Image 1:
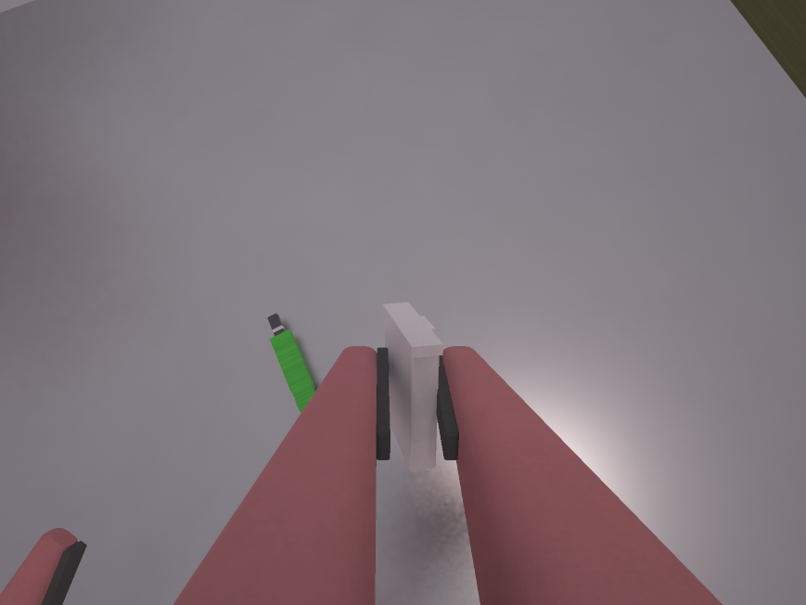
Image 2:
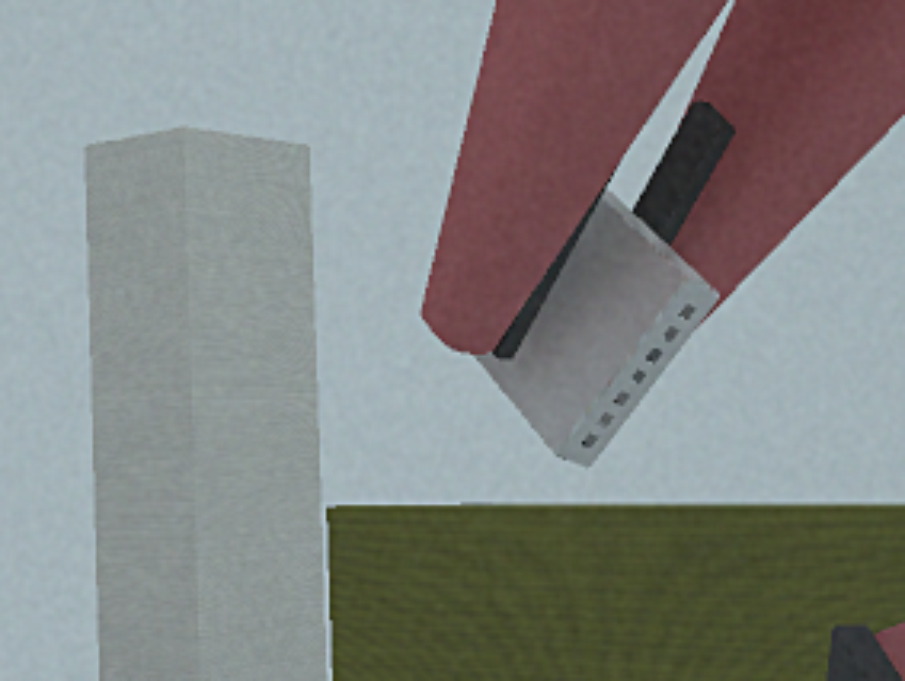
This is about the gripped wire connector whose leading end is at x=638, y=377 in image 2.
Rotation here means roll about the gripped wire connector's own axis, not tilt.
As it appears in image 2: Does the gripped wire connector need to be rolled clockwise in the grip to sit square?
no
